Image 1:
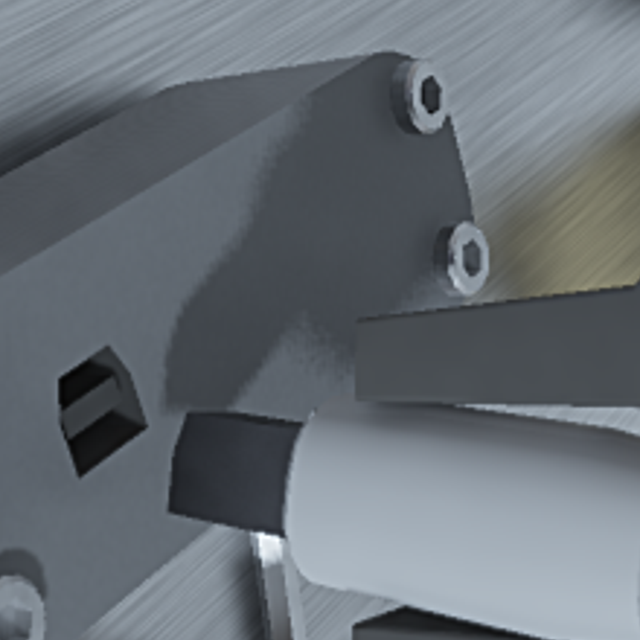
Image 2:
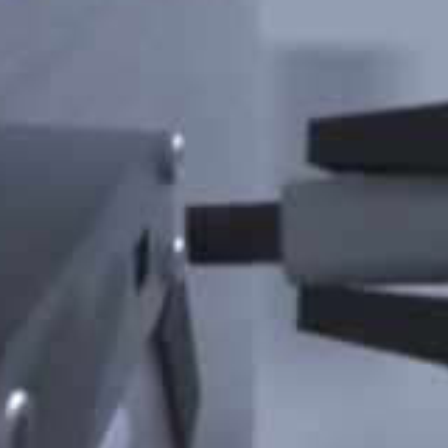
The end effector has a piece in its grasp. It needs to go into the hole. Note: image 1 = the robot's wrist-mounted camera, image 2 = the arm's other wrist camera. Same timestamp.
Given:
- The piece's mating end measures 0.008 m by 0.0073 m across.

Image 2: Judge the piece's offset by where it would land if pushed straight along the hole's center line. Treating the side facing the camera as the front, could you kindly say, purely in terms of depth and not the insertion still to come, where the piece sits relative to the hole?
In front of it

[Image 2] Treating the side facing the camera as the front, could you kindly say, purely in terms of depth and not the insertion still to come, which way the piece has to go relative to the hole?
Toward the back

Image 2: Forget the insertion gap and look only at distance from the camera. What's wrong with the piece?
Too close to the camera.

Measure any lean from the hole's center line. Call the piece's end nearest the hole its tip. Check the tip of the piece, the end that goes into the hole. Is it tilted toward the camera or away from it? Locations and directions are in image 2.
Away from it

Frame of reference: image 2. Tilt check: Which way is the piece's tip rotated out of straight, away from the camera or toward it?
The tip is rotated 2.8° away from the camera.

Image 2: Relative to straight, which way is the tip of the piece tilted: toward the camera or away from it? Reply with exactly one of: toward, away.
away

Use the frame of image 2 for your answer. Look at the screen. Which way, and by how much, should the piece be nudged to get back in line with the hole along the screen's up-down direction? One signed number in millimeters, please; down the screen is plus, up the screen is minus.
+3.8 mm

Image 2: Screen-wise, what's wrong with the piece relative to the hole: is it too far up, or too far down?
It's too far up on the screen.

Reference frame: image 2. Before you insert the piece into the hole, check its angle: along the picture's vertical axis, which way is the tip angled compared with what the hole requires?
Down

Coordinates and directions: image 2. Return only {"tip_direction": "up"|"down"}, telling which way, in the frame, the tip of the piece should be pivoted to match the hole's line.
{"tip_direction": "up"}

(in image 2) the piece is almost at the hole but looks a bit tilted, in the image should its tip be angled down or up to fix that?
its tip should be angled up.
